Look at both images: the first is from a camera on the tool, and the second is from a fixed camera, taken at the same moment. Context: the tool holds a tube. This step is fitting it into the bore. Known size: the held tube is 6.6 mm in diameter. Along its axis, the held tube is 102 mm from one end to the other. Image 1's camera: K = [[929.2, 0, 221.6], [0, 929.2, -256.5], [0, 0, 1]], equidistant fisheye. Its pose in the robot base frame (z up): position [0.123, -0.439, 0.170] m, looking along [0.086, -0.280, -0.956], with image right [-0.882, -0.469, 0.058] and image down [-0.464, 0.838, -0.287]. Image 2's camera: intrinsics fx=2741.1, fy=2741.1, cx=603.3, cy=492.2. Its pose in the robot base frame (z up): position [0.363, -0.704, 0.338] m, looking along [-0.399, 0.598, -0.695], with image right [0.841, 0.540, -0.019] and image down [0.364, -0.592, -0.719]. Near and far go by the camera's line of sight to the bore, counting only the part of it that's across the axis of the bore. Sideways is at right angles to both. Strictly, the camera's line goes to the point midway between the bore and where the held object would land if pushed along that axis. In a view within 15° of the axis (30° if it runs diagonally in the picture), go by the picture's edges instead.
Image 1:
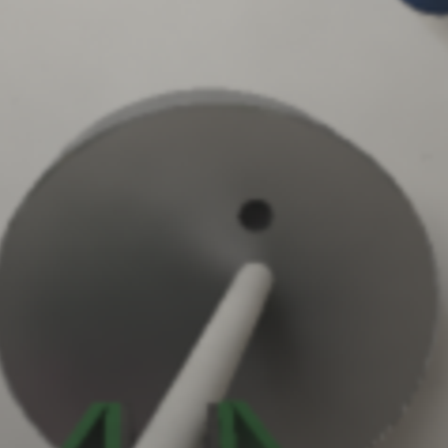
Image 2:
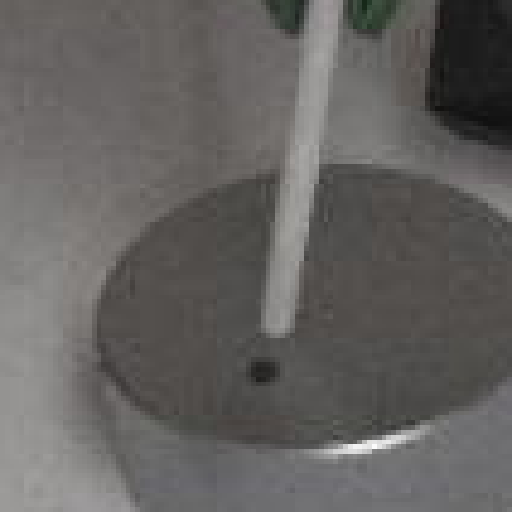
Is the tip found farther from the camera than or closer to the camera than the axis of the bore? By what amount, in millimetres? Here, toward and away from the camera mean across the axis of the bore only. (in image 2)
Farther, 12.3 mm

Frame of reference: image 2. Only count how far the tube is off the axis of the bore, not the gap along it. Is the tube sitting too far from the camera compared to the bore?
Yes

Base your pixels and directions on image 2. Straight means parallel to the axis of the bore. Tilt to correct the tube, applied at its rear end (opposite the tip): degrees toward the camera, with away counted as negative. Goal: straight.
-4°

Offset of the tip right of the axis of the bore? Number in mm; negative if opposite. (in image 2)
3.5

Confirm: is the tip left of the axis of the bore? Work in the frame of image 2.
No

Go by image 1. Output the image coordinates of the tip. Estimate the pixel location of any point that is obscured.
(255, 278)

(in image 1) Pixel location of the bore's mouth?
(255, 215)

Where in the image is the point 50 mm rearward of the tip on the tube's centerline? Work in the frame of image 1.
(210, 368)

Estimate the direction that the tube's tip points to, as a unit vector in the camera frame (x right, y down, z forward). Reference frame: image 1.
[0.16, 0.29, 0.94]

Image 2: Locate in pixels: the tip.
(276, 324)

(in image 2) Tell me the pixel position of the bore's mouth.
(264, 371)

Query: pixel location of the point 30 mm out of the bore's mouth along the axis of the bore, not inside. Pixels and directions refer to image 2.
(247, 248)

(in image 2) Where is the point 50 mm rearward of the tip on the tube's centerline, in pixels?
(306, 123)

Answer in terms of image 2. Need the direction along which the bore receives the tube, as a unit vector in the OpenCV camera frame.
[0.02, 0.72, 0.69]

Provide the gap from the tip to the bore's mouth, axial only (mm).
0.9 mm

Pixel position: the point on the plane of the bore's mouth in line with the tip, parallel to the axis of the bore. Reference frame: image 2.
(276, 327)

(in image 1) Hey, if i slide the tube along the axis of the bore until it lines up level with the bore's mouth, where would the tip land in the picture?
(254, 277)

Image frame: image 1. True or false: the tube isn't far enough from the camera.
False

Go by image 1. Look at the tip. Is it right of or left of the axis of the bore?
Left

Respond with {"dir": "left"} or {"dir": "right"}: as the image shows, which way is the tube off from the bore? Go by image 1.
{"dir": "left"}
